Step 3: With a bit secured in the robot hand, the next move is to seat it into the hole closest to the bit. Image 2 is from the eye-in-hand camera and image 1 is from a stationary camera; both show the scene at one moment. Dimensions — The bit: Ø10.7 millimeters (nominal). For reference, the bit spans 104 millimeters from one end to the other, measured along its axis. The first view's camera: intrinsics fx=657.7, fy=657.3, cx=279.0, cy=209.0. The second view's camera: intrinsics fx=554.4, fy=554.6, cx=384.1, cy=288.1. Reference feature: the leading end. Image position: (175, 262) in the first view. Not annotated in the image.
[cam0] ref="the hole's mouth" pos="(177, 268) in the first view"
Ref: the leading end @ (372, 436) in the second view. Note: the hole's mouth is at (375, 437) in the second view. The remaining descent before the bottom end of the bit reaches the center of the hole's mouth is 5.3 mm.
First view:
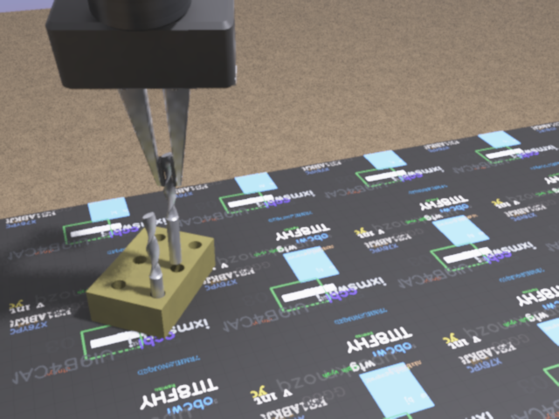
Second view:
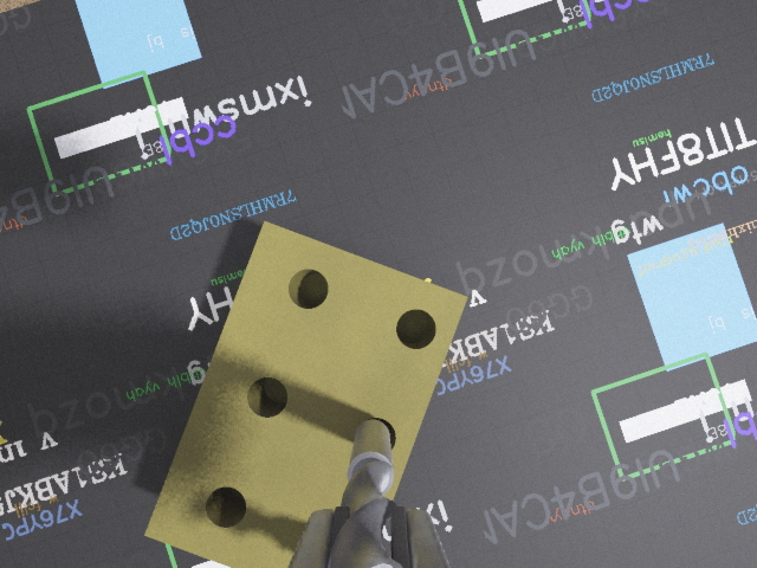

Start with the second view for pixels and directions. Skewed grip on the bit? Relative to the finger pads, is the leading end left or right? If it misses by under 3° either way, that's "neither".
neither

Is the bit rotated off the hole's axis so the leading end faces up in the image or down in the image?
Down

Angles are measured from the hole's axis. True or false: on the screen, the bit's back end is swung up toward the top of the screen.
True

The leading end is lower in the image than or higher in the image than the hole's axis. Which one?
Higher

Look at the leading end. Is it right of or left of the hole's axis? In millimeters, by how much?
1.0 mm left

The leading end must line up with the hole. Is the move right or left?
Right
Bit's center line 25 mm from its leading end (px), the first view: (173, 238)
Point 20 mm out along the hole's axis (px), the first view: (175, 249)
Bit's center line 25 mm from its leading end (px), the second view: (371, 454)
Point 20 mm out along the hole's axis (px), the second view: (375, 455)
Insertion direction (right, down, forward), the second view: [-0.01, 0.03, 1.00]
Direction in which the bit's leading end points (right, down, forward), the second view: [-0.01, 0.07, 1.00]
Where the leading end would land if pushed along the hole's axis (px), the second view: (372, 432)
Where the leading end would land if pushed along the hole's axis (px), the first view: (176, 266)

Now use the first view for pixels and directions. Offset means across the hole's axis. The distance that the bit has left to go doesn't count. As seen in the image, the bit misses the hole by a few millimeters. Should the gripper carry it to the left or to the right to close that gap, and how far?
To the right, 0.8 mm

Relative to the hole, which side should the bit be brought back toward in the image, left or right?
Right

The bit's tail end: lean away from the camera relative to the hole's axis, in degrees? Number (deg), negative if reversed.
2
